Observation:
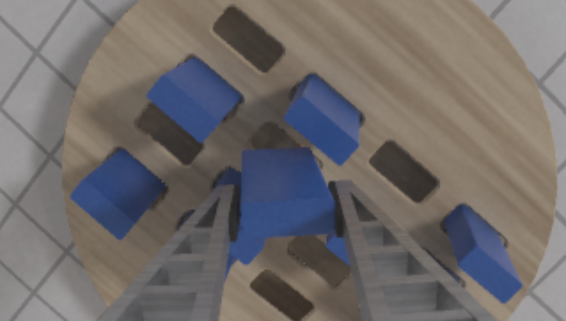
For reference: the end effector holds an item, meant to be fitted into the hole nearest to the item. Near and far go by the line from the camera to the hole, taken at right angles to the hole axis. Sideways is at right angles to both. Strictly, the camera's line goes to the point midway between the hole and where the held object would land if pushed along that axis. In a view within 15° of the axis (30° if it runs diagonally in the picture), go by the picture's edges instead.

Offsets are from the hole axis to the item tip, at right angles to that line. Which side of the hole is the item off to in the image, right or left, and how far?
Left, 1.4 mm
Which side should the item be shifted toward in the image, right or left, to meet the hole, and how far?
Right, 1.4 mm
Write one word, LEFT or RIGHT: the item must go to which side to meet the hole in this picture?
RIGHT
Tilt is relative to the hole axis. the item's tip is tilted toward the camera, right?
no
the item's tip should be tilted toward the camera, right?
yes
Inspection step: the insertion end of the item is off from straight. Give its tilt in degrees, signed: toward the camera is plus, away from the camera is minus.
-7°
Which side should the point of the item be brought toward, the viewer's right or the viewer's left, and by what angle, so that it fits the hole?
The viewer's right, 8°
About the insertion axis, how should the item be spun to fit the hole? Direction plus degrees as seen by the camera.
CW 42°
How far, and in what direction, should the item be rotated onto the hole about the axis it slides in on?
42 degrees clockwise
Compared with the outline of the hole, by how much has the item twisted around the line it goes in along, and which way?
Anticlockwise, 42°.
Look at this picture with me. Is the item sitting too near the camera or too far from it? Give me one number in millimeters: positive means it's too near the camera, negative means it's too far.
+1.9 mm
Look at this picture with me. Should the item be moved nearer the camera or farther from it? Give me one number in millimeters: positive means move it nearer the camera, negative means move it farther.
-1.9 mm
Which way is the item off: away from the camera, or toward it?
toward
